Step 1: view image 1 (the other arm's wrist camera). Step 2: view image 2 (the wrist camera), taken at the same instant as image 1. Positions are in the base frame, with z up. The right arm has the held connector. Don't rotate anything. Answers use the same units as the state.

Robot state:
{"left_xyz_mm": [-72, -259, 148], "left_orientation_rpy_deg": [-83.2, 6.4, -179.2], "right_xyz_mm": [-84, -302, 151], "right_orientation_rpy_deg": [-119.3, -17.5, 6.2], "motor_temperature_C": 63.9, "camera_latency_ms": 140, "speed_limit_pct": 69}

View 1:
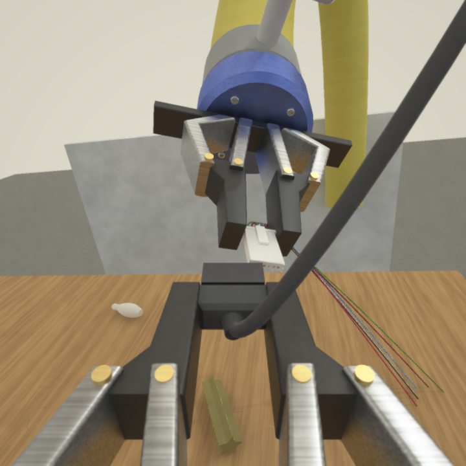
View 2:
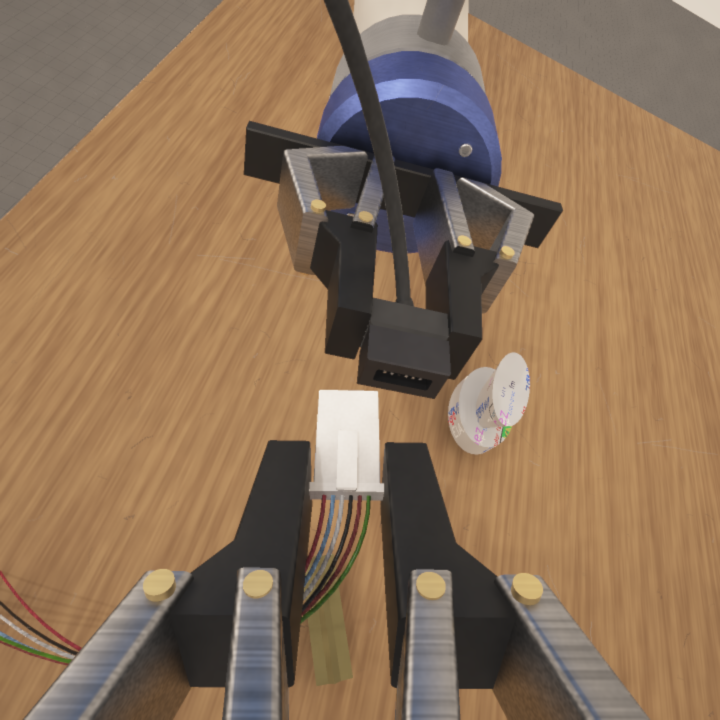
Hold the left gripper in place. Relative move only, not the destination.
[0, 0, 0]
